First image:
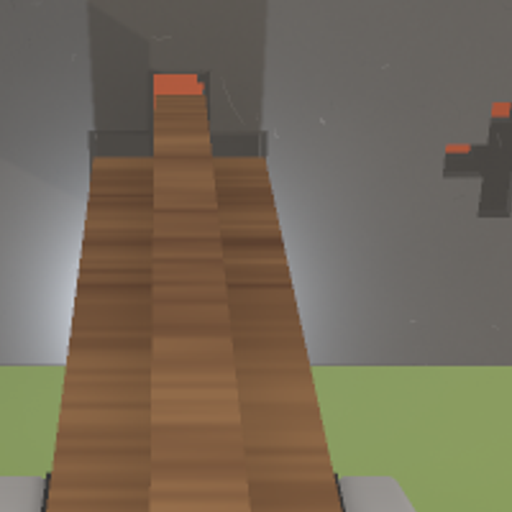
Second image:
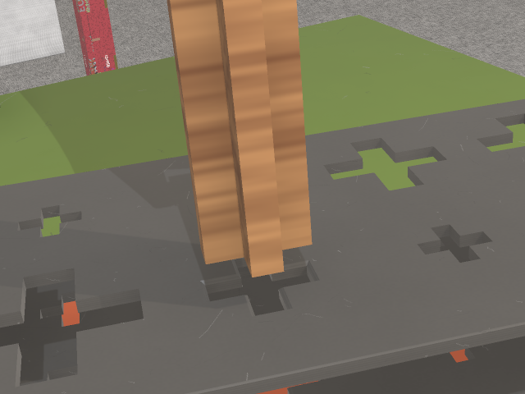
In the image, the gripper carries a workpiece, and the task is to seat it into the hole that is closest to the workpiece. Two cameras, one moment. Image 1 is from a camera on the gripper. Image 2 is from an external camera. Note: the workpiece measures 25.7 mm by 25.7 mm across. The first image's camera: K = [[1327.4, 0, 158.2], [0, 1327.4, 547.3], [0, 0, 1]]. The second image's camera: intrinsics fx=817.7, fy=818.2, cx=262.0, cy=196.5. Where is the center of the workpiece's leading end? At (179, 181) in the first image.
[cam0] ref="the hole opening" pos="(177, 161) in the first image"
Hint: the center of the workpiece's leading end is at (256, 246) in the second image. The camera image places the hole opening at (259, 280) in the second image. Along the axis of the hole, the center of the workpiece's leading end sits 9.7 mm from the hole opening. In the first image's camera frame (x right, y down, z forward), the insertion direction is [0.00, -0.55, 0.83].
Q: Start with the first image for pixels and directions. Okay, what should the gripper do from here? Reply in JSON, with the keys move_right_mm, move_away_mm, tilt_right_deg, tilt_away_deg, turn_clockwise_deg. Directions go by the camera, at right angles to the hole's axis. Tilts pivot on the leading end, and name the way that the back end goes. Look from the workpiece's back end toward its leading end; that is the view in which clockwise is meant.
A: {"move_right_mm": 0.0, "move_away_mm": 0.0, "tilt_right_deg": 0, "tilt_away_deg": 0, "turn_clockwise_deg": 0}
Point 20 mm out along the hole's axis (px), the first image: (179, 204)
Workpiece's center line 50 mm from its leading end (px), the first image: (184, 315)
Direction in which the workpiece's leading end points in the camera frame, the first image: [0.00, -0.55, 0.83]
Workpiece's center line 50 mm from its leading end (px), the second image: (235, 43)
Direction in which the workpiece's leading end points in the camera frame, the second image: [0.08, 0.88, 0.46]
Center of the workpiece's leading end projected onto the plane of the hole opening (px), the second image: (259, 280)
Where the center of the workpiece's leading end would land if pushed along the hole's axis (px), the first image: (178, 161)
